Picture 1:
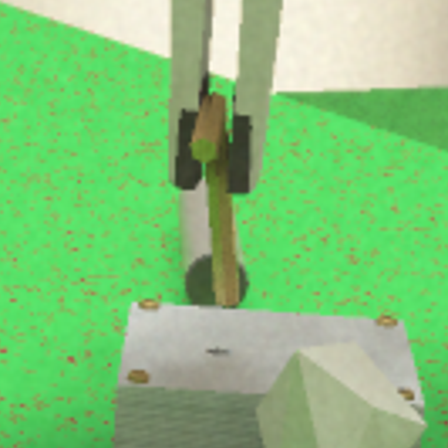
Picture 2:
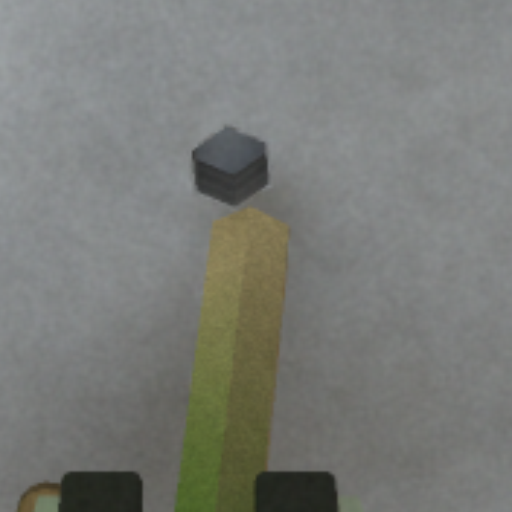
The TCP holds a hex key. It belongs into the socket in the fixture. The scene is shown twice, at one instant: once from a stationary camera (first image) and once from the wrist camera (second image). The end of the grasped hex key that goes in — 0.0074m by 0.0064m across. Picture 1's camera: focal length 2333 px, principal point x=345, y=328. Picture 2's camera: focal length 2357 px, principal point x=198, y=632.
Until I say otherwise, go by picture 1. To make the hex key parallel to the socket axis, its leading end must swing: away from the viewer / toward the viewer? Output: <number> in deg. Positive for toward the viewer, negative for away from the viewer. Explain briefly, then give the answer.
If it were straight, the hex key would be seen about 75° from end-on
It's seen about 56° from end-on
Its back end leans 75 - 56 = 19° toward the viewer, so its leading end points away from the viewer
Final answer: 19

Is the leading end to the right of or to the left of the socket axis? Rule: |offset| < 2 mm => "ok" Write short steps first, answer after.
Leading end at x=227, y=300, socket at x=218, y=351
Gap along the axis ≈ 14.9 mm
Pushed straight in, it lands at x=224, y=352
Its miss has a component of 5.3 px to the right
Scale that way ≈ 3.58 px/mm
Offset = 5.3 / 3.58 = 1.5 mm
Final answer: ok

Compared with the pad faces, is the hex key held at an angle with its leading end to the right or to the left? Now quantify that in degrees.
5 degrees right

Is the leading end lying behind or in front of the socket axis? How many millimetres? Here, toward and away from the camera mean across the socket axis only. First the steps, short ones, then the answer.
Picture 1: leading end at x=227, y=300, socket at x=218, y=351
Picture 2: leading end at x=251, y=236, socket at x=230, y=168
Let g be the gap along the axis, d the offset away from picture 1's camera, and s the offset to the right in picture 1
s ≈ 1.5 mm
In picture 1 it looks 14.1 mm out along the axis: 0.96 g + 0.28 d = 14.1
In picture 2 it looks 5.7 mm out along the axis: 0.34 g - 0.94 d - 0.06 s = 5.7
Solving: g = 14.9 mm, d = -0.8 mm
Final answer: 0.8 mm in front

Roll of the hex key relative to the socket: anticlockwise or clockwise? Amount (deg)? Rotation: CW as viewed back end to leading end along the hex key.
6 degrees clockwise

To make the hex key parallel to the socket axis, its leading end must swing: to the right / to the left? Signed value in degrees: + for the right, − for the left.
-7
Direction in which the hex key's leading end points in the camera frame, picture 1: [0.03, 0.82, 0.57]
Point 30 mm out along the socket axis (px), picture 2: x=235, y=299
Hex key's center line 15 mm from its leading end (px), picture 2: x=236, y=360
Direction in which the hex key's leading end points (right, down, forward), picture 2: [0.09, -0.77, 0.63]
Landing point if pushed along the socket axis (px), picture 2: x=247, y=175
